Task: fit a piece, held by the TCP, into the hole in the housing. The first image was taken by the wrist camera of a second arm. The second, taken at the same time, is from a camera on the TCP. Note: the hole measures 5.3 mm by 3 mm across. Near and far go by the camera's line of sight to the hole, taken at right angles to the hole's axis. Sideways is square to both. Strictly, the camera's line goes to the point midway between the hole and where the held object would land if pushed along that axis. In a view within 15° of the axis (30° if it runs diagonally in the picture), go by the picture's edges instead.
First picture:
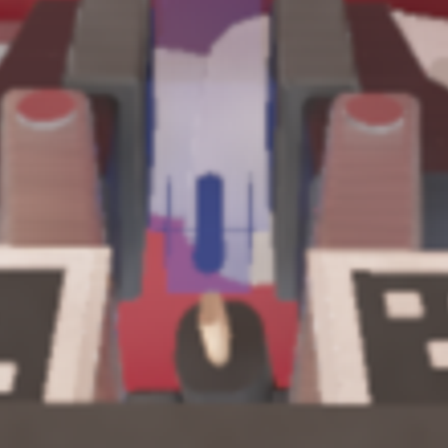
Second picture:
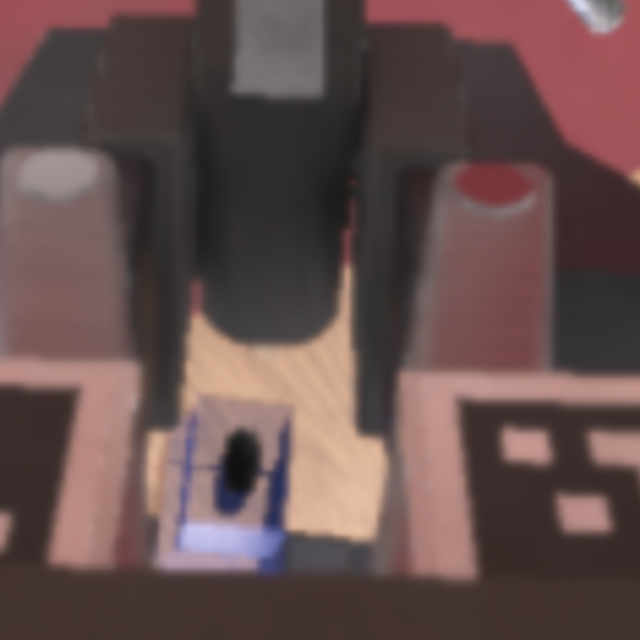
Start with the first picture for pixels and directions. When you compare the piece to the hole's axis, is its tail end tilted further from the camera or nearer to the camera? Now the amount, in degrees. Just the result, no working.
Further, 9.7°

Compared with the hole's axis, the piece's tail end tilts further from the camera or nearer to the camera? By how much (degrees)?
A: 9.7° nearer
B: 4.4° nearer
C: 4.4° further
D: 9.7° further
D

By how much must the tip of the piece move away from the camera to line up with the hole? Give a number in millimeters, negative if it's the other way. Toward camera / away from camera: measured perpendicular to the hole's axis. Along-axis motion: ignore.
-6

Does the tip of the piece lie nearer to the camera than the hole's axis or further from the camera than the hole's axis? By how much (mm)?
Further, 6 mm

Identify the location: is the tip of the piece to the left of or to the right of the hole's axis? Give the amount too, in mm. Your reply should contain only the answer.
0 mm

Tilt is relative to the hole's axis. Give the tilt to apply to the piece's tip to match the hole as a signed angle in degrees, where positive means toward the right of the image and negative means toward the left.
+7.4°

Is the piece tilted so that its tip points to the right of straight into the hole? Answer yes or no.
no
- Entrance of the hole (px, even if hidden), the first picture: [208, 251]
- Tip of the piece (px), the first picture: [210, 308]
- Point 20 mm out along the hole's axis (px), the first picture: [207, 367]
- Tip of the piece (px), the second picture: [269, 336]
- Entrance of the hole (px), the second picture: [241, 461]
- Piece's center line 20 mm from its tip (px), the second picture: [273, 202]
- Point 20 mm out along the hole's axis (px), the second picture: [272, 394]
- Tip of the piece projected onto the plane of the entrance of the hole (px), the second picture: [244, 396]
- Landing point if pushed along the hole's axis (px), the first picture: [211, 210]

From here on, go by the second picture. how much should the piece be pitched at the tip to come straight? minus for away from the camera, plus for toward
-6.8°

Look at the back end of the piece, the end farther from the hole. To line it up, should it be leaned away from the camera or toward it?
Toward it
